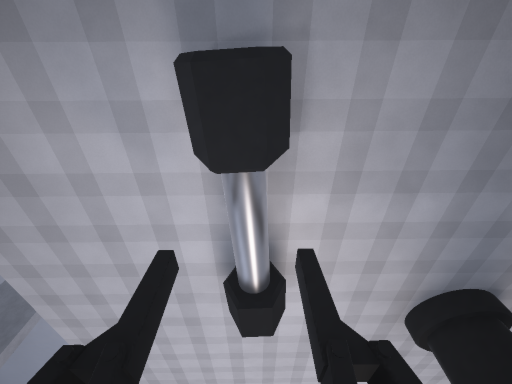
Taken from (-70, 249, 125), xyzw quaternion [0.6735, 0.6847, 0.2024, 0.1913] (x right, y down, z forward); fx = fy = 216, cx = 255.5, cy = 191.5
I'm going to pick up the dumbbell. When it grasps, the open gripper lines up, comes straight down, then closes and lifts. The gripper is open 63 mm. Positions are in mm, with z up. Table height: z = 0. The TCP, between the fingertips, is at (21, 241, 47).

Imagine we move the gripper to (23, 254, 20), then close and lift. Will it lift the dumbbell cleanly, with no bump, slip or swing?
Yes.
